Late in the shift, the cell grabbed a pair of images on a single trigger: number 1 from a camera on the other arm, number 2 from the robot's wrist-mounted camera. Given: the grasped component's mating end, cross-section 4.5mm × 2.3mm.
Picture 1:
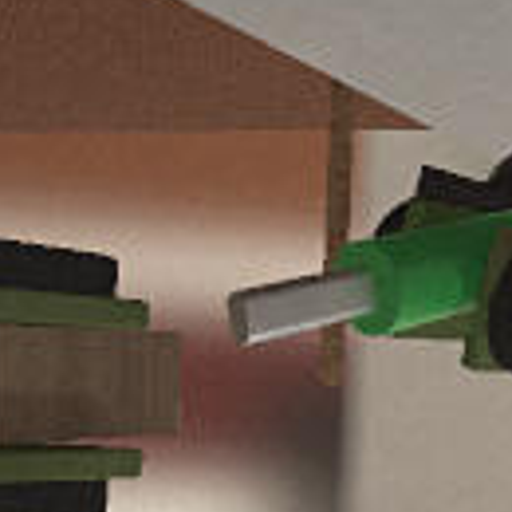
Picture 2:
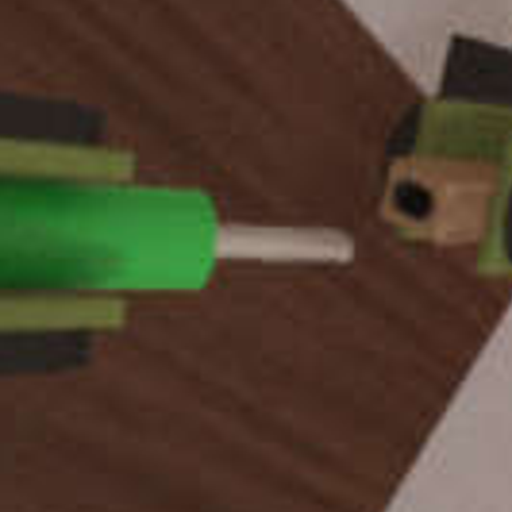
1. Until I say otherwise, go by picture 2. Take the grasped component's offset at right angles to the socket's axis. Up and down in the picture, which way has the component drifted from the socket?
Down

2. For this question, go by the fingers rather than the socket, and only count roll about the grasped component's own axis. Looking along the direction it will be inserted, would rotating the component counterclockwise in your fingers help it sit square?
Yes

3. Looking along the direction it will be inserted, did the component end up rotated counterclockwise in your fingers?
No

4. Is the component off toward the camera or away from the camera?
away from the camera

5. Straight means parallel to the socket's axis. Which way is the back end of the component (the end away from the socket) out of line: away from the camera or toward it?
Away from the camera

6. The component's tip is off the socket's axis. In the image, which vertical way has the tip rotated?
Down

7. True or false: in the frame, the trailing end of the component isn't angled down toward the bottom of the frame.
True
